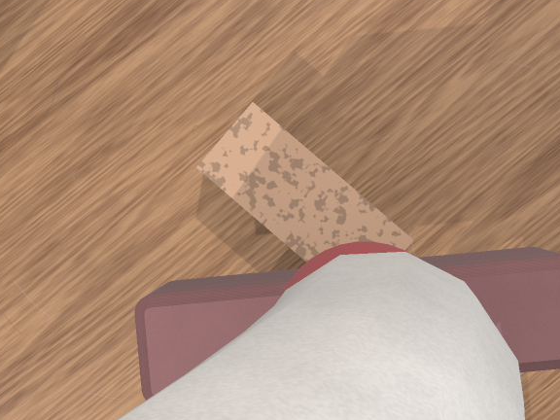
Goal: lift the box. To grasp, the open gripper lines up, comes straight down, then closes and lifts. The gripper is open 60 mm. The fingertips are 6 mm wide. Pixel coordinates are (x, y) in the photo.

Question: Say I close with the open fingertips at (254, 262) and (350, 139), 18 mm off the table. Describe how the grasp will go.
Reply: It's held firmly, and lifts cleanly.
